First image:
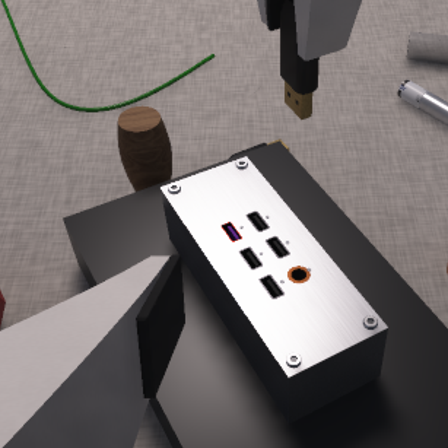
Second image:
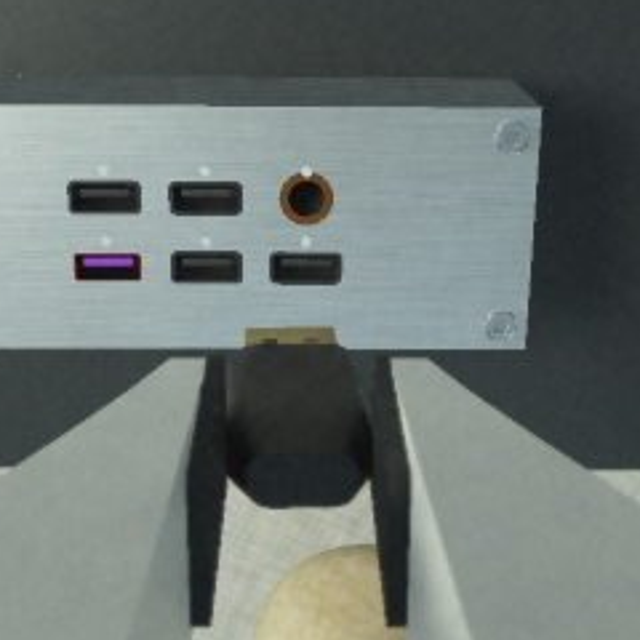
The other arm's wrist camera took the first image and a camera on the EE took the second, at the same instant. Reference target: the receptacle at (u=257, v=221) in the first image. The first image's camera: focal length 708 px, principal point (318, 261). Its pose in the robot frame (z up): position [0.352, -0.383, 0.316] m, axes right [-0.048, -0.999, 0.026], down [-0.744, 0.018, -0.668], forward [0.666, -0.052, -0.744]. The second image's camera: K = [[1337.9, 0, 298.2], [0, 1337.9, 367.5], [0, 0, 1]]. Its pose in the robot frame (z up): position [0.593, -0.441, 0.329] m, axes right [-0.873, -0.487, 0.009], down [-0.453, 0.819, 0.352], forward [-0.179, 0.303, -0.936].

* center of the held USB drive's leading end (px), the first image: (298, 109)
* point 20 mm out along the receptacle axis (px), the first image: (255, 190)
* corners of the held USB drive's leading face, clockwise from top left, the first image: (284, 102), (295, 98), (312, 117), (301, 120)
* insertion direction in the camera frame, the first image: [-0.03, 0.67, 0.74]
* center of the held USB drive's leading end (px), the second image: (289, 342)
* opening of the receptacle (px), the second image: (104, 197)
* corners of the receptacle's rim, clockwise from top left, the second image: (71, 184), (137, 184), (138, 211), (72, 210)
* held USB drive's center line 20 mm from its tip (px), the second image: (294, 399)
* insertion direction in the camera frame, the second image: [-0.01, -0.35, 0.94]
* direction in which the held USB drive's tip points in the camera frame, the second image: [-0.04, -0.35, 0.93]
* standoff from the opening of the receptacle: 86.8 mm
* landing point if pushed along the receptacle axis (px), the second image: (287, 192)
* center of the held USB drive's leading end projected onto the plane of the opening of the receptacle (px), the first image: (297, 268)

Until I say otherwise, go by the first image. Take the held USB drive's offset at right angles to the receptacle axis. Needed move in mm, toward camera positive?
-30.7 mm

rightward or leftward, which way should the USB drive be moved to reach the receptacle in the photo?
leftward

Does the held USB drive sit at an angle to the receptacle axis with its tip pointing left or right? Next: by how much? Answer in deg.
1 degree left

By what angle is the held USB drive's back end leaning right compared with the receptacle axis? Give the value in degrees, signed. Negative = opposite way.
1

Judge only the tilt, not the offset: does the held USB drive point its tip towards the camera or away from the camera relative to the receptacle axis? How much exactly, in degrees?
2 degrees away

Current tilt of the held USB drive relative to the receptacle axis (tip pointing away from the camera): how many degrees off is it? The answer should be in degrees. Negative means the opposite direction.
2
